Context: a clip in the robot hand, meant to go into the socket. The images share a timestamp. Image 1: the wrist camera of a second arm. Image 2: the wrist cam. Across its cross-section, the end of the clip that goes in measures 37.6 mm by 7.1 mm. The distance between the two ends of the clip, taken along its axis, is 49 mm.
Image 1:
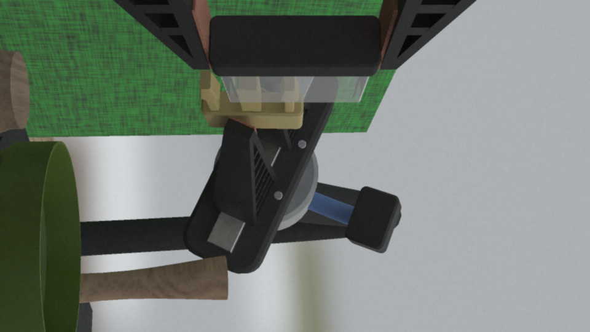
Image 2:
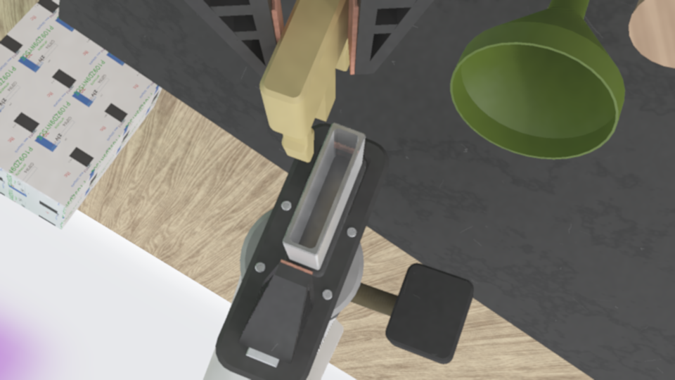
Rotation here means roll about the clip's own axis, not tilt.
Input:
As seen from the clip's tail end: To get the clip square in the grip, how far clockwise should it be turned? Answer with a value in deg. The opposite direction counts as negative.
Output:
-23.6
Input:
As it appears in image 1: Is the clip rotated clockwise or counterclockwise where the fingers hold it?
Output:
counterclockwise
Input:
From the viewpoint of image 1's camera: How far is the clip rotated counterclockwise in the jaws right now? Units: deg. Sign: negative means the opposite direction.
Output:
23.6
